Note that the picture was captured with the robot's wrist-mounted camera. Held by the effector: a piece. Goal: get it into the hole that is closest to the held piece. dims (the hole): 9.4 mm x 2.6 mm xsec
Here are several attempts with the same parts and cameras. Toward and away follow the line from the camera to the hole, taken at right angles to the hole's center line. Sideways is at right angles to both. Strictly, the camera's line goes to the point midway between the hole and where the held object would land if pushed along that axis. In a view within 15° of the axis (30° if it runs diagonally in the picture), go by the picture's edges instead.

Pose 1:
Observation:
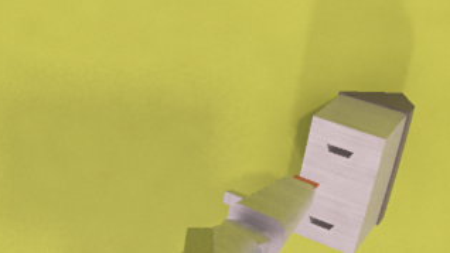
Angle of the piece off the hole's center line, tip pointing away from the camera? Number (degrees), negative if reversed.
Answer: 0.2

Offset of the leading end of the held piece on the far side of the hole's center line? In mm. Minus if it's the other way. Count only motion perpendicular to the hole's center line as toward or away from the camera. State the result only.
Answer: 0

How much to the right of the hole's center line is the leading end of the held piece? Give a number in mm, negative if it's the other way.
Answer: 0
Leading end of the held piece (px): (307, 181)
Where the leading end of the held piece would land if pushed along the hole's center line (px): (339, 150)

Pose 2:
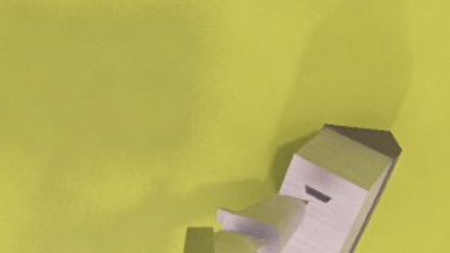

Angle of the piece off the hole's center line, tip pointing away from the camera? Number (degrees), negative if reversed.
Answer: 7.6

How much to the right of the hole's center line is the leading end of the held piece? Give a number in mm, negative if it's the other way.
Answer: -3
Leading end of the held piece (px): (296, 200)
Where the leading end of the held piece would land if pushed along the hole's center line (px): (306, 191)

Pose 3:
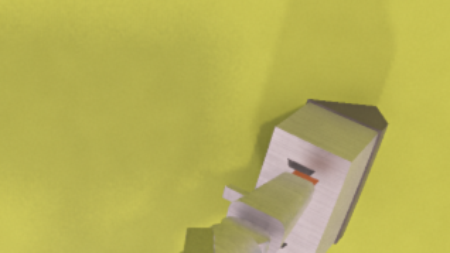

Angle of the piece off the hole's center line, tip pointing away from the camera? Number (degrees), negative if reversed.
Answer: -0.5

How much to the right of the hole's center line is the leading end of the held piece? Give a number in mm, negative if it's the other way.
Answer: 3

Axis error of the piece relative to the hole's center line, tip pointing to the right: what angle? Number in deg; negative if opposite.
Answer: -0.9
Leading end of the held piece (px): (306, 177)
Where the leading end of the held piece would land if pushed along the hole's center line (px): (311, 173)

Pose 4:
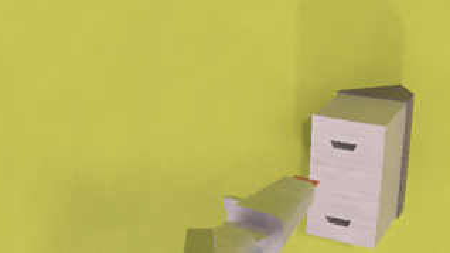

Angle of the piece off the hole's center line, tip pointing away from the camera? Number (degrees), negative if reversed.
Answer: 0.0

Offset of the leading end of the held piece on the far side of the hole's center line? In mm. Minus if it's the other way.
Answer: 0

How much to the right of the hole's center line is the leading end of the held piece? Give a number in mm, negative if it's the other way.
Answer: 0

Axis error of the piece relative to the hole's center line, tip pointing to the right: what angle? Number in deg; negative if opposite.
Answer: 0.0
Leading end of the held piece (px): (307, 180)
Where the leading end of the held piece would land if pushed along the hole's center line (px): (343, 146)
